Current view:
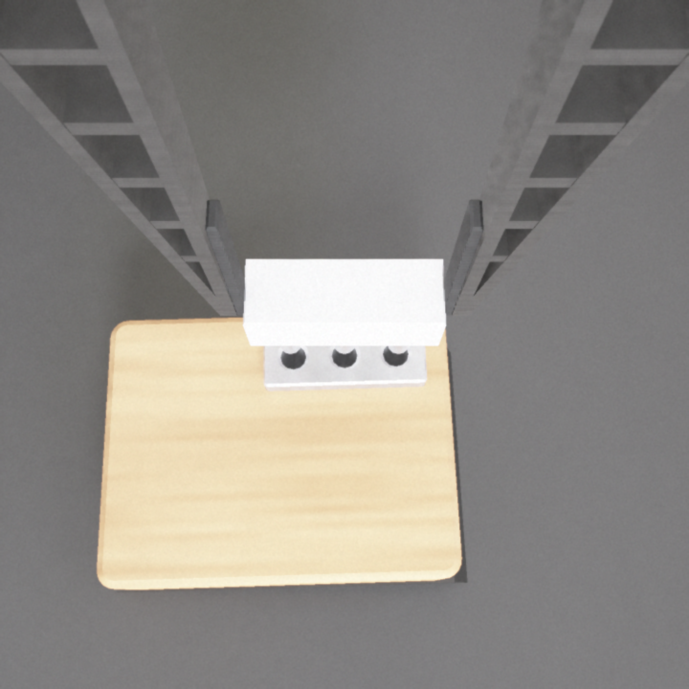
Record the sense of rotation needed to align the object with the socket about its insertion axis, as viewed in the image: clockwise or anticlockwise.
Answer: anticlockwise
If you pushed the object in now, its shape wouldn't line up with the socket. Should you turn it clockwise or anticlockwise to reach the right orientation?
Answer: Turn it anticlockwise.
